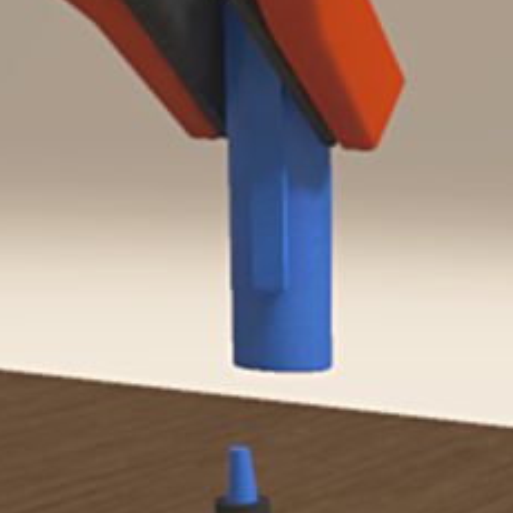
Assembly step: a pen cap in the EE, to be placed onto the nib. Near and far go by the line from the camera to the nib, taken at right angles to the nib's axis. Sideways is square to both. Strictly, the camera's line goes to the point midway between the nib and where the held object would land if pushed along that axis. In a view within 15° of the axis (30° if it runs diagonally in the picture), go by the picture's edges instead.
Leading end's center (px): (282, 367)
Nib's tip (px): (239, 448)
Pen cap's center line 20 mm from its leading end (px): (280, 221)
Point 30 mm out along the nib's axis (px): (227, 230)
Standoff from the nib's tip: 11.3 mm
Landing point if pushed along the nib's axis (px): (286, 446)

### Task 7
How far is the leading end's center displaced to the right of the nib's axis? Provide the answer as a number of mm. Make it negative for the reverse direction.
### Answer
6.2

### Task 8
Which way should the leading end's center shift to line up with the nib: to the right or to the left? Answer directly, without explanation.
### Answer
Left

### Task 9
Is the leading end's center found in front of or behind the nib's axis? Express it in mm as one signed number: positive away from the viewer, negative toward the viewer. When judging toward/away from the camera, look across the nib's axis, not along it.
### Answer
0.8

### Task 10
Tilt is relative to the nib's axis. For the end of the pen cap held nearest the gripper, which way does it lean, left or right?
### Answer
right

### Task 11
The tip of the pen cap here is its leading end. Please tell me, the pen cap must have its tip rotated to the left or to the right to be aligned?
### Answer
To the right.
